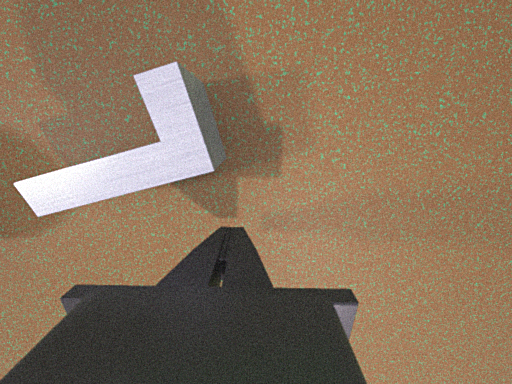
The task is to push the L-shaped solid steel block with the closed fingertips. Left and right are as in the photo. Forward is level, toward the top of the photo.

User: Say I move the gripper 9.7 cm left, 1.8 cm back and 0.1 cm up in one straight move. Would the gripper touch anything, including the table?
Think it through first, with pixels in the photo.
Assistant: Path of the gripper's tip: [232, 235] to [75, 261]
Height above the table: 1.5 cm to 1.6 cm
Nothing is in the way.
Answer: No

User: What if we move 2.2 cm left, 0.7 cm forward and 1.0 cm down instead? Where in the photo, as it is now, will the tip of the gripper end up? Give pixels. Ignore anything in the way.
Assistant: [198, 216]

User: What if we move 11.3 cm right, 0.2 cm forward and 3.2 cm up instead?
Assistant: [496, 276]

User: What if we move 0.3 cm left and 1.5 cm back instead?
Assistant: [228, 256]
